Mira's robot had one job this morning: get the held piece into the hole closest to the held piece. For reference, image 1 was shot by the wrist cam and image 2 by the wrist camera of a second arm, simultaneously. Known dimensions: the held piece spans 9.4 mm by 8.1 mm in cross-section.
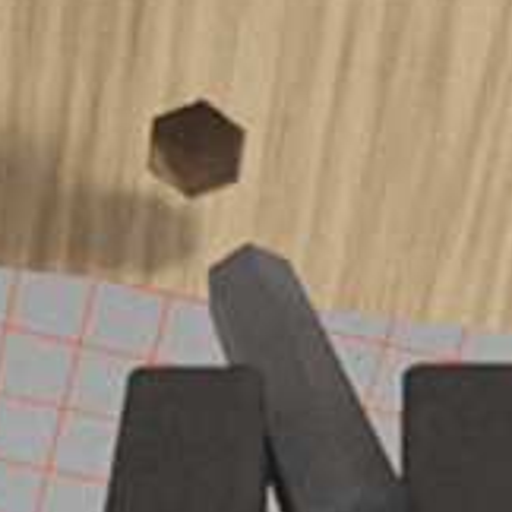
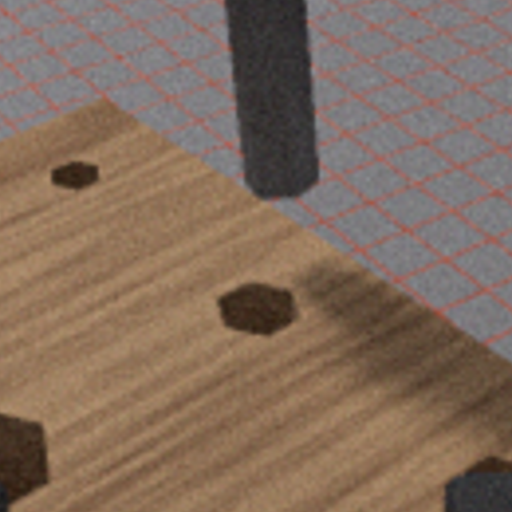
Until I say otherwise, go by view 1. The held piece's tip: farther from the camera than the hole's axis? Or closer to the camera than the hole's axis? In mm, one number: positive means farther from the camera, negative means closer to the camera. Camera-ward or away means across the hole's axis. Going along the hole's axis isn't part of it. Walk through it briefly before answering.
View 1: tip at x=248, y=283, hole at x=194, y=150
View 2: tip at x=282, y=185, hole at x=259, y=307
Let g be the gap along the axis, d the offset away from view 1's camera, and s the offset to the right in view 1
s ≈ 4.9 mm
In view 1 it looks 12.8 mm out along the axis: 0.31 g + 0.95 d - 0.05 s = 12.8
In view 2 it looks 15.0 mm out along the axis: 0.78 g + 0.48 d + 0.39 s = 15.0
Solving: g = 10.4 mm, d = 10.3 mm
So: 10.3
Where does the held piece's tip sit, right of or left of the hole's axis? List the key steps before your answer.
Tip at x=248, y=283, hole at x=194, y=150
Gap along the axis ≈ 10.3 mm
Pushed straight in, it lands at x=245, y=244
Its miss has a component of 47.7 px right
Scale that way ≈ 9.75 px/mm
Offset = 47.7 / 9.75 = 4.9 mm
So: right
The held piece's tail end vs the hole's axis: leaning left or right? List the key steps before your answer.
Tip at x=248, y=283
30 mm back along its center line: x=312, y=436
If it were straight, that would be at x=258, y=433
The difference has a component of 54.5 px right
At about 12.58 px/mm, that's 54.5 / 12.58 = 4.3 mm
Its tail end leans asin(4.3 / 30) = 8° that way, so its tip points left
So: right
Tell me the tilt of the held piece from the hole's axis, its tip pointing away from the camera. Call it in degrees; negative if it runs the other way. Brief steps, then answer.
Tip at x=248, y=283
30 mm back along its center line: x=312, y=436
If it were straight, that would be at x=258, y=433
The difference has a component of 6.4 px farther from the camera
At about 11.05 px/mm, that's 6.4 / 11.05 = 0.6 mm
Its tail end leans asin(0.6 / 30) = 1° that way, so its tip points closer to the camera
So: -1
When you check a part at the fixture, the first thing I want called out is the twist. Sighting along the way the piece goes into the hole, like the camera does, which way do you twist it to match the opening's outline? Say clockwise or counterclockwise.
clockwise
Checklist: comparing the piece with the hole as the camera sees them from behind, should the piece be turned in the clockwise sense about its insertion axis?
Yes
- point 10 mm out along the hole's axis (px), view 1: x=194, y=183
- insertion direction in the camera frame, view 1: [-0.05, -0.39, 0.92]
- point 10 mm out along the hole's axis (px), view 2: x=259, y=241
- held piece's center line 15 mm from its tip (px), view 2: x=271, y=72
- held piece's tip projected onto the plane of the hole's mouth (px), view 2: x=281, y=253
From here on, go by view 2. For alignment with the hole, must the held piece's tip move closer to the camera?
yes
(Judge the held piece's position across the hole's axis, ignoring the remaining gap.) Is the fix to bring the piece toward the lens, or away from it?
Toward the lens, 11.2 mm.
